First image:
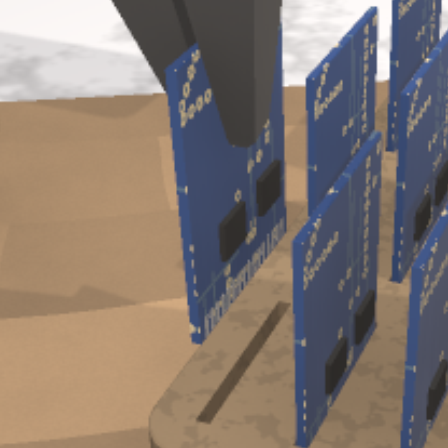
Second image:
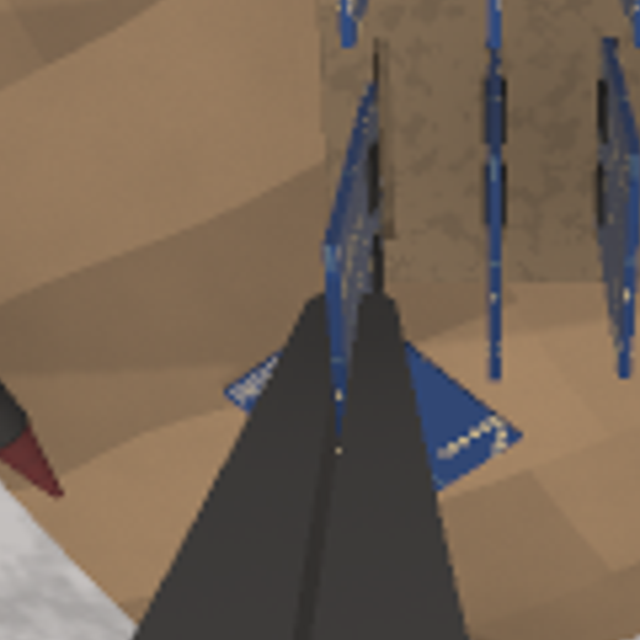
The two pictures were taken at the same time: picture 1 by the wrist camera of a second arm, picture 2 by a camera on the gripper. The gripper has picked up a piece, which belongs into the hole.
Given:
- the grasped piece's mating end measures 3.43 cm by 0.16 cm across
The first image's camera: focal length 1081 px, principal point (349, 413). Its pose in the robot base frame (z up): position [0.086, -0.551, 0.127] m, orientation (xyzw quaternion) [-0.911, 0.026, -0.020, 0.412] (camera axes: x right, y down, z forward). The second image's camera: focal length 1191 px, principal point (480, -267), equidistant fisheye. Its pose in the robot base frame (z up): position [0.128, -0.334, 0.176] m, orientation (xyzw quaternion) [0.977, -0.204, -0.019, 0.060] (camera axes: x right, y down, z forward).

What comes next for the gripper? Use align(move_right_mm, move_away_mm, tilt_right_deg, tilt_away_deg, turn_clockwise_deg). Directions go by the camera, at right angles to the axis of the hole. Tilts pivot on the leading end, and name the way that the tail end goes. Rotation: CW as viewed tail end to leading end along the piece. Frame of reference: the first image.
align(0.0, 0.0, 0, 0, 0)
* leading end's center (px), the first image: (242, 284)
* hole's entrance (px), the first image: (246, 358)
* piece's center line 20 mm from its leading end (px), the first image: (236, 173)
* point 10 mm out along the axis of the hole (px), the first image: (243, 310)
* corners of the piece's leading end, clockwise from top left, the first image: (278, 231), (286, 233), (201, 345), (191, 343)
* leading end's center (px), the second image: (375, 191)
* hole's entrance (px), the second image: (384, 143)
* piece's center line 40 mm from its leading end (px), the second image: (342, 358)
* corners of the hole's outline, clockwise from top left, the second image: (372, 38), (389, 38), (396, 240), (380, 240)
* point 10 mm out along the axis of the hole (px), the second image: (378, 174)
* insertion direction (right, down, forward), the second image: [0.01, -0.12, 0.99]
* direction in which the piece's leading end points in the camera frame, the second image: [0.01, -0.12, 0.99]
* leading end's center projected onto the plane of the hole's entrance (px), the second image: (384, 143)
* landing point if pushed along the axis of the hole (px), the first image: (246, 358)
